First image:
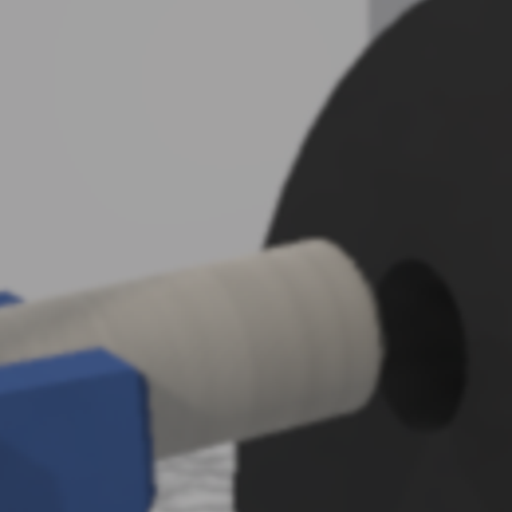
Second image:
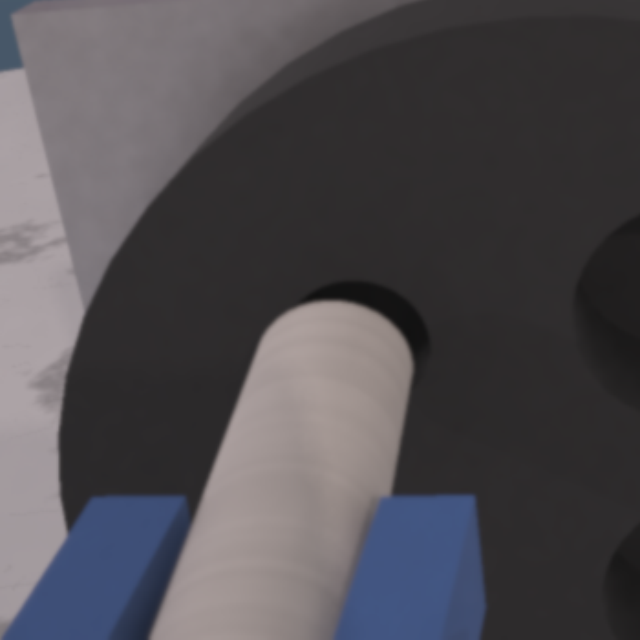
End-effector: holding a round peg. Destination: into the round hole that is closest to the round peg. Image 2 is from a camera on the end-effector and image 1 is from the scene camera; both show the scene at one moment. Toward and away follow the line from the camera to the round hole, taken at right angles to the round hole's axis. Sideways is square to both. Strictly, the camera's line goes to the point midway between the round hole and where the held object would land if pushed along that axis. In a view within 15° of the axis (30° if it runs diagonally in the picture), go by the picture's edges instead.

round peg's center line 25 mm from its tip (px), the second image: (307, 468)
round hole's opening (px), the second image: (356, 346)
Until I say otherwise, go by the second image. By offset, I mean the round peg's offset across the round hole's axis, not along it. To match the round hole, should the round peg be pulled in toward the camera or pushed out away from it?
Pushed out
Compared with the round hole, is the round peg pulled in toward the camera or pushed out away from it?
Pulled in
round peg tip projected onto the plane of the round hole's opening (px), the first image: (415, 314)
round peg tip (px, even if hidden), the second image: (337, 358)
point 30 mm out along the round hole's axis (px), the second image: (318, 453)
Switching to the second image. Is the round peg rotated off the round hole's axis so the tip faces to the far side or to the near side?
near side
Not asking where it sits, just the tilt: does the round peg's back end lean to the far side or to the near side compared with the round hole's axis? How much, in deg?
far side, 5 degrees
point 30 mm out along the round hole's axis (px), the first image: (218, 370)
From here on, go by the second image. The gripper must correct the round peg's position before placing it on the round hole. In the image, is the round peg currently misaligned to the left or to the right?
To the left
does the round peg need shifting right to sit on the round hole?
yes
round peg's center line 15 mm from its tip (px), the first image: (244, 346)
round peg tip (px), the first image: (343, 322)
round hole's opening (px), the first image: (417, 346)
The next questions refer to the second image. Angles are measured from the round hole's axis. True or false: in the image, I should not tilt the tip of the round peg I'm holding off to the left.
True
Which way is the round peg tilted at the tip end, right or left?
Left
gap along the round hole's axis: 11 mm
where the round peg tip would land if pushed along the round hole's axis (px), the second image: (350, 323)
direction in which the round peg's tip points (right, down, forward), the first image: [0.86, -0.15, 0.48]
